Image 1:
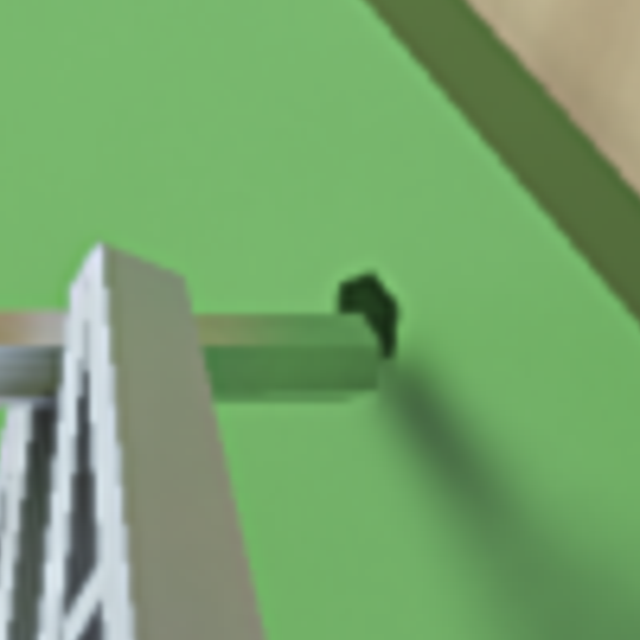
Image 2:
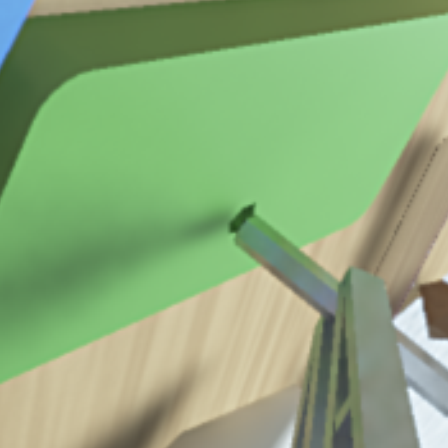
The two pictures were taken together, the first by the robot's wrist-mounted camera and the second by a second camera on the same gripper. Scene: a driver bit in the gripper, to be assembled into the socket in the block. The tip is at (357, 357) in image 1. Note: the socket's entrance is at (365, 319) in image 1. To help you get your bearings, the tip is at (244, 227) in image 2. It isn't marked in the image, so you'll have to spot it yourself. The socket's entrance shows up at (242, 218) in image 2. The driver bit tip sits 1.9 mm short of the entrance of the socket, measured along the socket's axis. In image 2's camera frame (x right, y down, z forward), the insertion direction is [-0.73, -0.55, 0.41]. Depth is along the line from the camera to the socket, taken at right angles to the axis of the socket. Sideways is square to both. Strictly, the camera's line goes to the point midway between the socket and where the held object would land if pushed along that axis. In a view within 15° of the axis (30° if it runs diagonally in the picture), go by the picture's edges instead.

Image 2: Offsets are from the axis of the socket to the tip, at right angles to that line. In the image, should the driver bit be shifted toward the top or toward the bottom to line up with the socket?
Toward the top
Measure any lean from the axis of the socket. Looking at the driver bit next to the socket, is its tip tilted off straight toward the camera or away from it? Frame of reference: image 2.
Its tip is tilted off toward the camera.
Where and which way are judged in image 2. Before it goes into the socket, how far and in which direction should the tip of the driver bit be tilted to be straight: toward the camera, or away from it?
3.8° away from the camera
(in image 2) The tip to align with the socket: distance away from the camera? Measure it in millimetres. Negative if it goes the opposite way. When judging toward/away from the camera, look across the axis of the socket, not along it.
2.1
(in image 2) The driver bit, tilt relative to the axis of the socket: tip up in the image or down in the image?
Down
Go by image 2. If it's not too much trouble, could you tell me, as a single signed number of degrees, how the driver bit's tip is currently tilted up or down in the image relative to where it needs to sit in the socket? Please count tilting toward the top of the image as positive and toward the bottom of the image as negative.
-3.2°
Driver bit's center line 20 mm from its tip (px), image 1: (63, 359)
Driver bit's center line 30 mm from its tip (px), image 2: (424, 374)
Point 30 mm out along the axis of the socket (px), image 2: (408, 370)
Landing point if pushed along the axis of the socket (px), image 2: (234, 218)
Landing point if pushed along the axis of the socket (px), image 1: (381, 355)
